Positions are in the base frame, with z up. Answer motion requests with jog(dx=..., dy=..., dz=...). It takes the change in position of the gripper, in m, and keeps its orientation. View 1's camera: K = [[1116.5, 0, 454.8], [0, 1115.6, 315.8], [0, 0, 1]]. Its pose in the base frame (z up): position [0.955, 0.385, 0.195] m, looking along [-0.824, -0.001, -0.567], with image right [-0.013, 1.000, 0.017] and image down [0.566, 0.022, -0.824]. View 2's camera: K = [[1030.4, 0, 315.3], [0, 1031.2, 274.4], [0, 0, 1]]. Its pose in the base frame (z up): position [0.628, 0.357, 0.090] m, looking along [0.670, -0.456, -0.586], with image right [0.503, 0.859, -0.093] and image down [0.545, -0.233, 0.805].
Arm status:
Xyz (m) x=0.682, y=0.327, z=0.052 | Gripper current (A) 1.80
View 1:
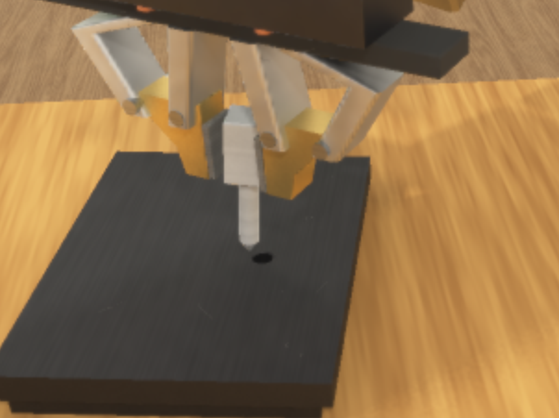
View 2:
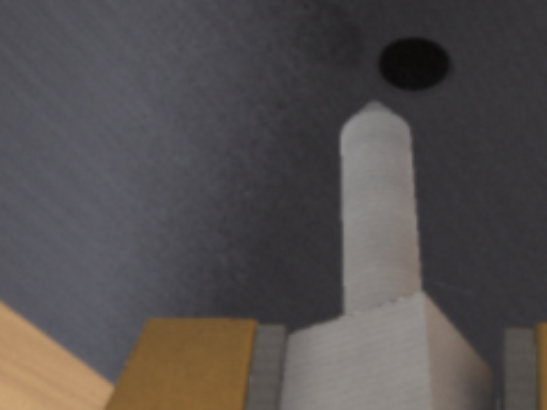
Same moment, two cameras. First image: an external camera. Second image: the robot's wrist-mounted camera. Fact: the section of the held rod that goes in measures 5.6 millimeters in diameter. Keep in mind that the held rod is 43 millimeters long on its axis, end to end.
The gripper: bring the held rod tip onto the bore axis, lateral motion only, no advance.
jog(dx=0.000, dy=0.004, dz=0.000)
